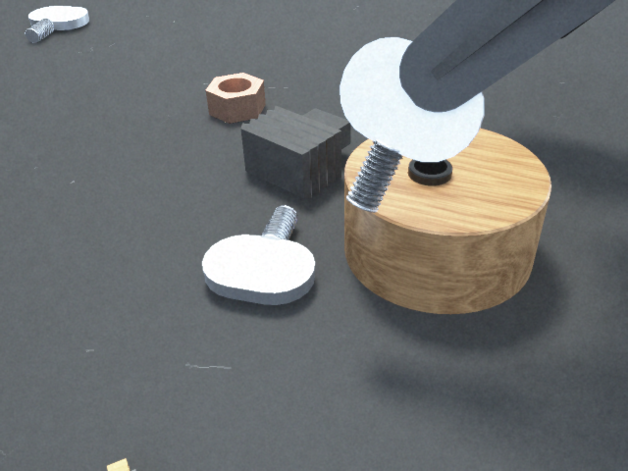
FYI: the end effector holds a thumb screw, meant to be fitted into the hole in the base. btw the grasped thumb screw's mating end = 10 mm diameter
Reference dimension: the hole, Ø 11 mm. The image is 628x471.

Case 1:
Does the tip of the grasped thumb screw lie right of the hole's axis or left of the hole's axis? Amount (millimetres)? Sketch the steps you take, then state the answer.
Lower end at [361, 205], hole at [430, 165]
Gap along the axis ≈ 8.9 mm
Pushed straight in, it lands at [360, 229]
Its miss has a component of 65.2 px left
Scale that way ≈ 3.23 px/mm
Offset = 65.2 / 3.23 = 20.2 mm
So: 20.2 mm left

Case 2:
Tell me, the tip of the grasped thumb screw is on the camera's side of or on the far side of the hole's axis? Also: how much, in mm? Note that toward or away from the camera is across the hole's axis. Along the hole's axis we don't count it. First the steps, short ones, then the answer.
Lower end at [361, 205], hole at [430, 165]
Gap along the axis ≈ 8.9 mm
Pushed straight in, it lands at [360, 229]
Its miss has a component of 67.7 px towards the camera
Scale that way ≈ 1.84 px/mm
Offset = 67.7 / 1.84 = 36.8 mm
So: 36.8 mm to the camera's side

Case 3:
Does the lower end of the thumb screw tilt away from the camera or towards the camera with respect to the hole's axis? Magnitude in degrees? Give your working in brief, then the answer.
If it were straight, the thumb screw would be seen about 54° from end-on
It's seen about 78° from end-on
Its top leans 78 - 54 = 24° away from the camera, so its lower end points towards the camera
So: 24° towards
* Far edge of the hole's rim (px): [430, 157]
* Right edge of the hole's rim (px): [447, 166]
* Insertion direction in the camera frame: [0.03, 0.78, 0.62]
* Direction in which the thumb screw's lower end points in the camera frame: [-0.40, 0.87, 0.29]
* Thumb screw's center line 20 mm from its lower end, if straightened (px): [362, 143]
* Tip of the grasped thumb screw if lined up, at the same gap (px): [432, 142]
